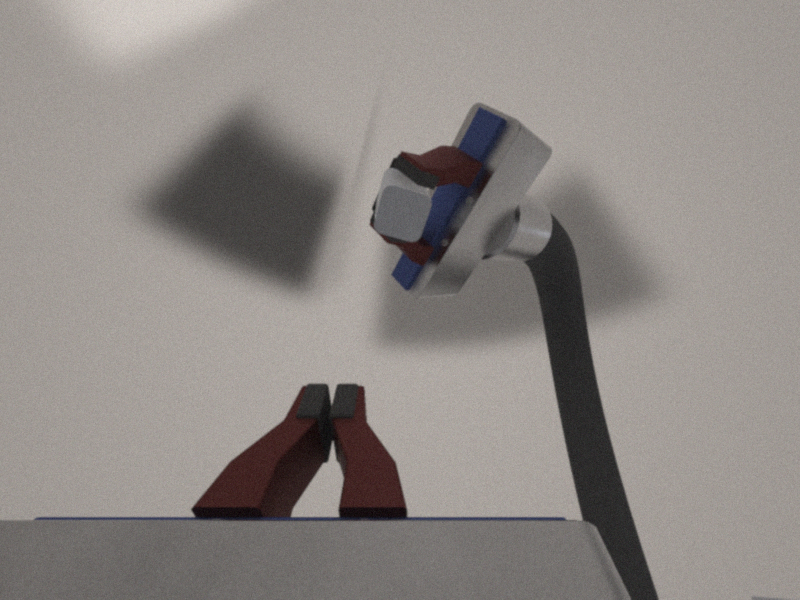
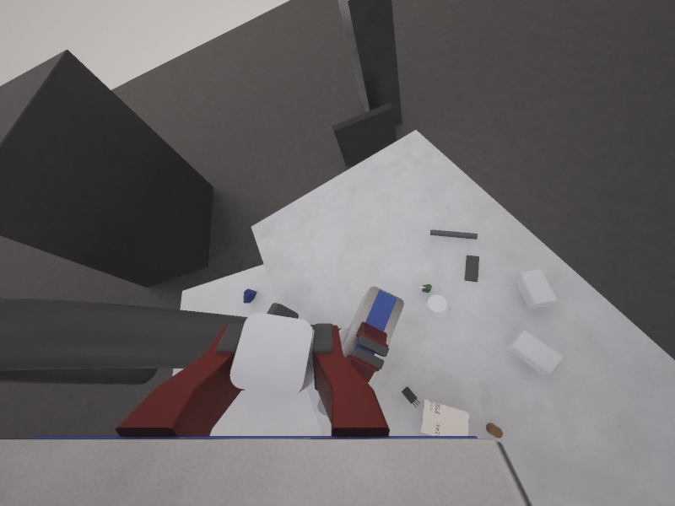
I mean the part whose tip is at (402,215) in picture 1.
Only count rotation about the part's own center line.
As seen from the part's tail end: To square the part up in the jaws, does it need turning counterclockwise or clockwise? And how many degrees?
counterclockwise, 8.9°

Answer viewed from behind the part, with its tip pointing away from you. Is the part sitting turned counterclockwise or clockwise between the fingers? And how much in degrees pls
clockwise, 8.9°

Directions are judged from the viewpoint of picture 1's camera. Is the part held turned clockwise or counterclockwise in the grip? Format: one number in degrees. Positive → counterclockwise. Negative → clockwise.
8.9
